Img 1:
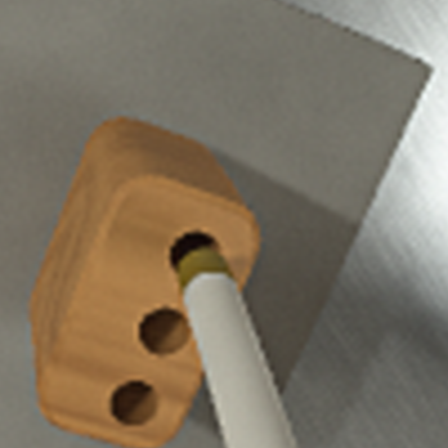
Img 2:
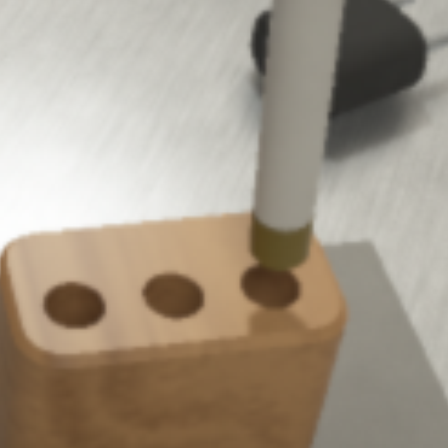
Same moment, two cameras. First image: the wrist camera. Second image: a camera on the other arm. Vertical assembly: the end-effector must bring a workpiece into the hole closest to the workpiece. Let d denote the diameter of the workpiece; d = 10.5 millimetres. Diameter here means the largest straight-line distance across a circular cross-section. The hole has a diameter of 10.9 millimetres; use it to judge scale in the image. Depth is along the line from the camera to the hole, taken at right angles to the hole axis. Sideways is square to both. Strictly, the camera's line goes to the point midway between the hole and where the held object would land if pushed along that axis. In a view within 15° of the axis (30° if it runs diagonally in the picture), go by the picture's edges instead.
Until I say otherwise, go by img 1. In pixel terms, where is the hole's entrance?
[195, 256]
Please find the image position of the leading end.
[202, 271]
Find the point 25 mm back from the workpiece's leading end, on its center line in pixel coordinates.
[223, 331]
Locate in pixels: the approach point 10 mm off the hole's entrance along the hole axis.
[203, 273]
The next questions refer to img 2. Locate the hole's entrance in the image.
[270, 286]
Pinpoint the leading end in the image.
[278, 251]
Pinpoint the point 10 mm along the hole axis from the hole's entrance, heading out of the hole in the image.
[279, 246]
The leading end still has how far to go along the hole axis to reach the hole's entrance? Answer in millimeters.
9 mm
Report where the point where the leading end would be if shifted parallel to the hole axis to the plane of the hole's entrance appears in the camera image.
[270, 286]
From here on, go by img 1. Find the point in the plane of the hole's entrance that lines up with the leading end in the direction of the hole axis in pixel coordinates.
[195, 256]
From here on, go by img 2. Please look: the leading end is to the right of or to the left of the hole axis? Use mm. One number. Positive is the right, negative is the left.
0
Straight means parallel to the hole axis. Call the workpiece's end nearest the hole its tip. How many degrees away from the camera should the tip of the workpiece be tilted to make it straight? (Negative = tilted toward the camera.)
-4°
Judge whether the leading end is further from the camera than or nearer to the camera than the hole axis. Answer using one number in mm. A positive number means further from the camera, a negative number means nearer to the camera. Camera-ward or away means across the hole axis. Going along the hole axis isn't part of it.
0
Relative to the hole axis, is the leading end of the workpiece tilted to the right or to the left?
right
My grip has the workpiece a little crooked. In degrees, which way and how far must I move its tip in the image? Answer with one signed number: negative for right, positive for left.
4°
